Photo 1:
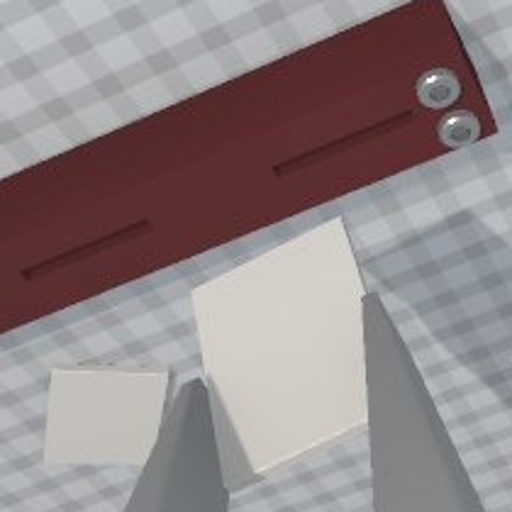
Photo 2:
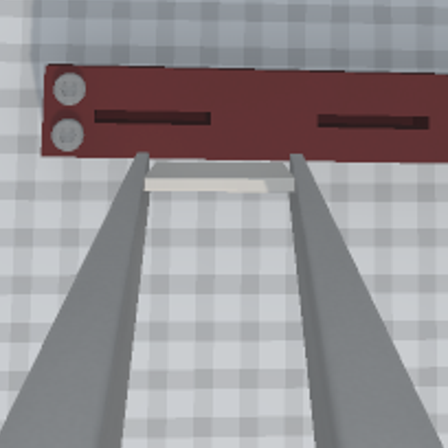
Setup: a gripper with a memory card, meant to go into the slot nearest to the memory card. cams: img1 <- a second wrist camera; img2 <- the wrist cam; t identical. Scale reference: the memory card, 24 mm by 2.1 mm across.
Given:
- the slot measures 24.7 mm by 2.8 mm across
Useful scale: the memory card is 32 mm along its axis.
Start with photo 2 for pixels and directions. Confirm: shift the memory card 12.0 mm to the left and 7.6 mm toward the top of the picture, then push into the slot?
No. Swing the memory card's back end 5 degrees to the right and 2 degrees toward the bottom of the picture, pivoting on its leading end. Then make that move, and slide it straight in.
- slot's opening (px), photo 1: (343, 144)
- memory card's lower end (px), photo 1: (268, 256)
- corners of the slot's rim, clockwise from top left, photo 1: (271, 167), (411, 109), (417, 120), (278, 178)
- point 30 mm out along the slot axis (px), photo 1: (371, 285)
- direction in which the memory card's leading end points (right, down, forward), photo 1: [-0.20, -0.58, 0.79]
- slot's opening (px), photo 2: (152, 117)
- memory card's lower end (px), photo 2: (219, 167)
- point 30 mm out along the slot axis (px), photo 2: (157, 129)
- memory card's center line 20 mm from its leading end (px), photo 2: (219, 177)
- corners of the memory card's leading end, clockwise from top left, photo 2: (156, 161), (282, 162), (283, 174), (156, 173)
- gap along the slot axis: 24.6 mm
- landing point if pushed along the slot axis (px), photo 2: (208, 153)
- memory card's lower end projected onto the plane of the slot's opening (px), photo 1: (256, 142)
